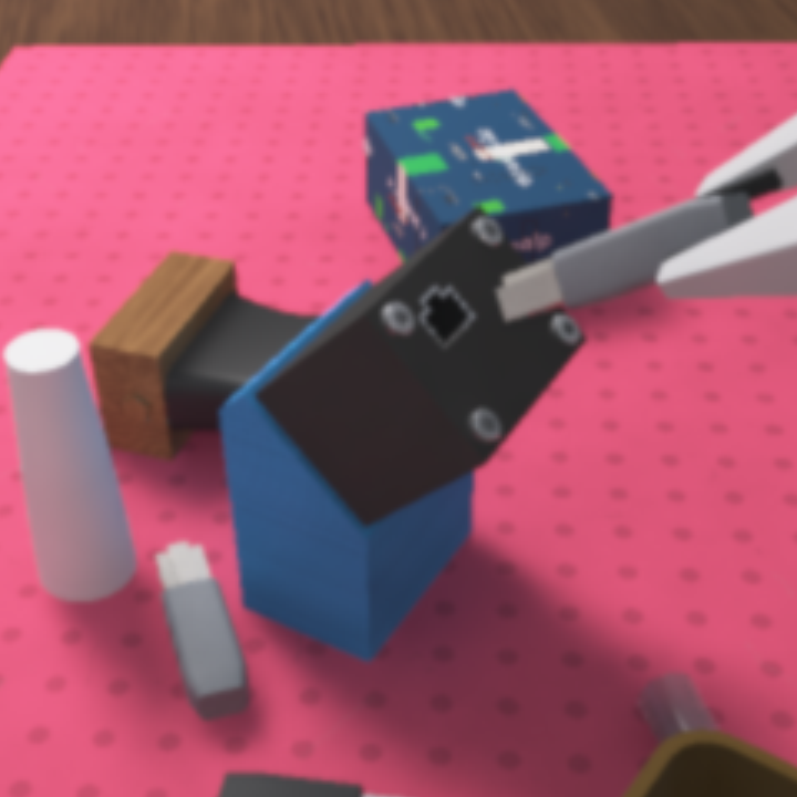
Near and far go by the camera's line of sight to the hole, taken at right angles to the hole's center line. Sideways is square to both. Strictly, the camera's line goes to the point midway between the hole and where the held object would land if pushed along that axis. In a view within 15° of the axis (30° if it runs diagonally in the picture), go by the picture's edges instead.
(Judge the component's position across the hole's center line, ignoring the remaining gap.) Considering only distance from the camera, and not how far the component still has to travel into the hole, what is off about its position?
It is too far from the camera

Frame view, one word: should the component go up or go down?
up

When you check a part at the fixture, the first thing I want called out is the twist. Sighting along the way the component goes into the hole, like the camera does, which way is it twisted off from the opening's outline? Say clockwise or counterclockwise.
clockwise

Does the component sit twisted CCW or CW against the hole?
It sits twisted 22° CW.

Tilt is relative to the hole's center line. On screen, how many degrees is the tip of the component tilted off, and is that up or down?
10°, up

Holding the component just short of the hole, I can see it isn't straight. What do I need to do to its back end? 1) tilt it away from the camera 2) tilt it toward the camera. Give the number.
2

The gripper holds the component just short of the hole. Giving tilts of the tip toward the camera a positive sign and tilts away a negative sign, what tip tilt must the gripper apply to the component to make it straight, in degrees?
-3°
